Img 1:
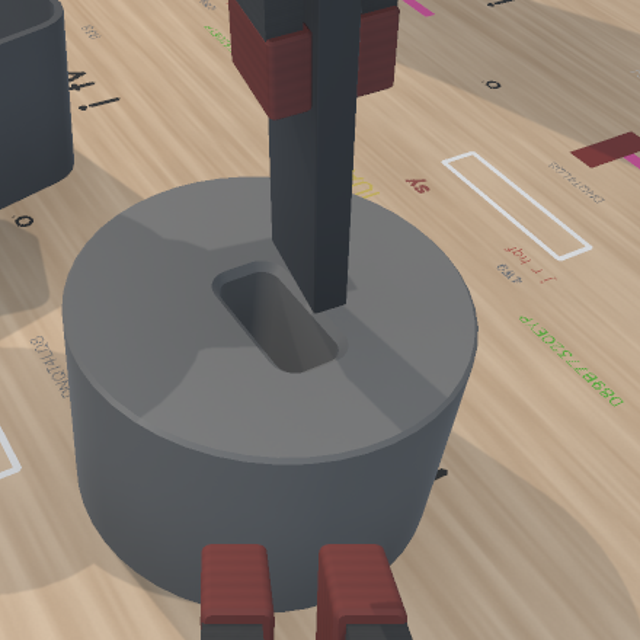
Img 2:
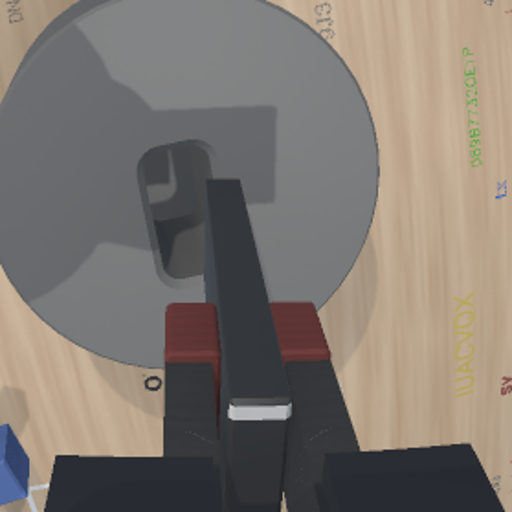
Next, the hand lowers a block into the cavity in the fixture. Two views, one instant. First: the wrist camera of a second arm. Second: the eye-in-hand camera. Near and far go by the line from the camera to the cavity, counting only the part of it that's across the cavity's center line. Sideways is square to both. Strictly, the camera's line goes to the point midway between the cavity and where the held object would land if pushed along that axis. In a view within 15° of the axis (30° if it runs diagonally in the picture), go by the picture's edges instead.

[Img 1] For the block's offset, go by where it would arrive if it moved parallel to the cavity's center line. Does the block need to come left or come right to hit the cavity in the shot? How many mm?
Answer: Left, 5 mm
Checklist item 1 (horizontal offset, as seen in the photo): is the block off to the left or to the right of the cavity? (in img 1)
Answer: Right
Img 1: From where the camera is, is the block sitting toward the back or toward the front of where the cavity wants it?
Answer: back
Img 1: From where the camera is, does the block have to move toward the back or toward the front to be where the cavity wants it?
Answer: front
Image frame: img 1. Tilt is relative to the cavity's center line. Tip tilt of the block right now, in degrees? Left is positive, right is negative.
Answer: -6°
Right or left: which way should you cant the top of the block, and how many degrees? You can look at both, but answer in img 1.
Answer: Right, 6 degrees
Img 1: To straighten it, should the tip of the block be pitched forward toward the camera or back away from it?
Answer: The tip should be pitched forward toward the camera.
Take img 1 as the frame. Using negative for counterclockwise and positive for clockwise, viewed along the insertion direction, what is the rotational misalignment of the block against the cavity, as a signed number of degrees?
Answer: +10°
